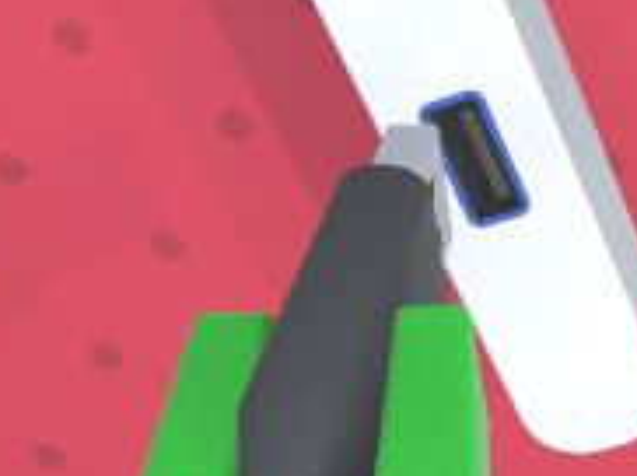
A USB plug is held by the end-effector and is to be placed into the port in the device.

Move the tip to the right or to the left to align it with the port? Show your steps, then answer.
Tip at [421, 181], port at [476, 160]
Gap along the axis ≈ 8.0 mm
Pushed straight in, it lands at [430, 142]
Its miss has a component of 48.6 px to the left
Scale that way ≈ 10.64 px/mm
Offset = 48.6 / 10.64 = 4.6 mm
Answer: right
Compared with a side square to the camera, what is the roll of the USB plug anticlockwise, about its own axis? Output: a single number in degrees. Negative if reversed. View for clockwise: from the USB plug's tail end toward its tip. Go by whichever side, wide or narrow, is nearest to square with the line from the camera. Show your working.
Across its tip, its midline runs from [396, 181] to [446, 182]
Square to the camera, that would run from [397, 172] to [445, 190]
So it's rolled about 24° anticlockwise
Answer: 24
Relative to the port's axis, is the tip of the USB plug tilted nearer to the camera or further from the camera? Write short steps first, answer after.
If it were straight, the USB plug would be seen about 28° from end-on
It's seen about 33° from end-on
Its tail end leans 33 - 28 = 5° further from the camera, so its tip points nearer to the camera
Answer: nearer
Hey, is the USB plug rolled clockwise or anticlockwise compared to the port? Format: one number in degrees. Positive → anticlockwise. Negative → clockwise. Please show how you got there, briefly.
Across its tip, its midline runs from [396, 181] to [446, 182]
Matched to the port, that would run from [398, 187] to [444, 175]
So it's rolled about 17° clockwise
Answer: -17
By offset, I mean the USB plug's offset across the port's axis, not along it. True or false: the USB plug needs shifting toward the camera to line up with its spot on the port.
False
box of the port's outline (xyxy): [425, 96, 524, 221]
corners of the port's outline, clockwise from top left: [425, 112], [474, 96], [524, 207], [477, 221]
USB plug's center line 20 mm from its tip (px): [376, 308]
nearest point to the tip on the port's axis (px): [469, 200]
